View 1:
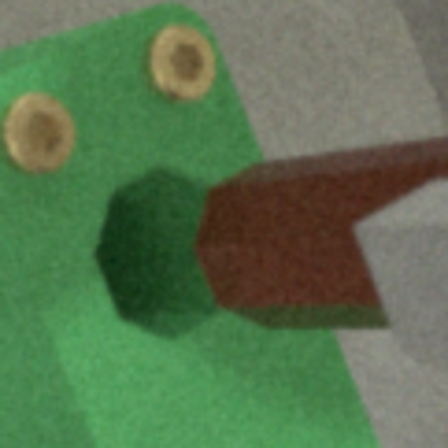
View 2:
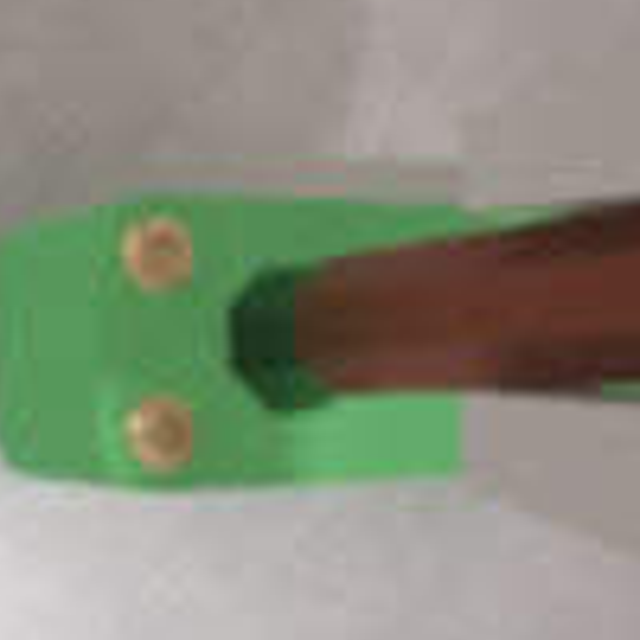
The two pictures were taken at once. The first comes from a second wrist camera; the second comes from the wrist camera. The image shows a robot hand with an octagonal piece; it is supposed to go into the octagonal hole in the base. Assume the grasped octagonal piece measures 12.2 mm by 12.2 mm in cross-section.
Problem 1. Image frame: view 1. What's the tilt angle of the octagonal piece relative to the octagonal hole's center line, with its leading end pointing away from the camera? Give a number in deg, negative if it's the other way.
0

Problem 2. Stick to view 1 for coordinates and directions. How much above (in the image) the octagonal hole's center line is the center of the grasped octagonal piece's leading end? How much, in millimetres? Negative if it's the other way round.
0.3
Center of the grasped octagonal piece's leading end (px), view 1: (260,245)
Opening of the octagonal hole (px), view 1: (169,253)
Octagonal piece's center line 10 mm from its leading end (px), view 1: (353,239)
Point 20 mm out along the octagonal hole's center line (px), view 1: (339,245)
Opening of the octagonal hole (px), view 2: (296,337)
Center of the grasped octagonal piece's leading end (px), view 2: (354,326)
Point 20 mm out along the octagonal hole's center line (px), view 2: (411,328)
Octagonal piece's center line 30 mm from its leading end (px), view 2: (560,305)
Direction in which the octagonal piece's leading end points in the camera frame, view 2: [-0.41, 0.09, 0.91]
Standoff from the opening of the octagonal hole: 10.9 mm
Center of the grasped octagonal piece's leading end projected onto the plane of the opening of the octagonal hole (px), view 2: (295,330)
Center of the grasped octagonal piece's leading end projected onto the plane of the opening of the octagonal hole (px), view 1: (174,249)

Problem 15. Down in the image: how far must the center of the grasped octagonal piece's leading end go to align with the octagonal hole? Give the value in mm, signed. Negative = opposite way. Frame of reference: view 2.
0.6
